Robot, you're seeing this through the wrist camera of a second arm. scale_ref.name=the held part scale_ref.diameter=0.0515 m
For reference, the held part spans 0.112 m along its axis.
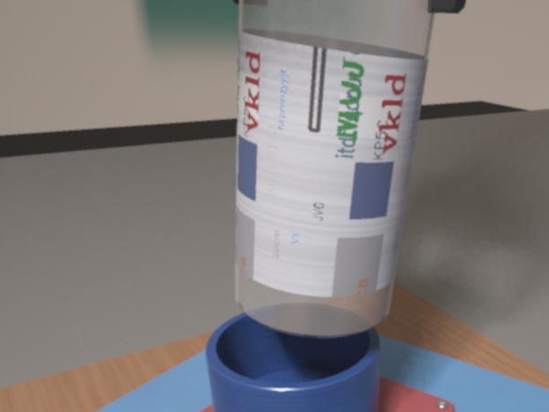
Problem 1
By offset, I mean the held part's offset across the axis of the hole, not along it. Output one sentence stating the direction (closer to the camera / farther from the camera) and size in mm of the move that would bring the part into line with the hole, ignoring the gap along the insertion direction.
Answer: Move it 2.9 mm farther from the camera.

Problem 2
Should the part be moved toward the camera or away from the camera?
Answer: away from the camera

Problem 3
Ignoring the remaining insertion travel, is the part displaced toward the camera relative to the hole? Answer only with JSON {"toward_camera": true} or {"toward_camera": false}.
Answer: {"toward_camera": true}

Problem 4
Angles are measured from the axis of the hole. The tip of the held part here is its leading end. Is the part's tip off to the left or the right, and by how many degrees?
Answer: The left, 6.0°

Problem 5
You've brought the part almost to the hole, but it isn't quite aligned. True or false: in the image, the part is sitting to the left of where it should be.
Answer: False

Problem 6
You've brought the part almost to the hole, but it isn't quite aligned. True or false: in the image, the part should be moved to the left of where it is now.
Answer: True
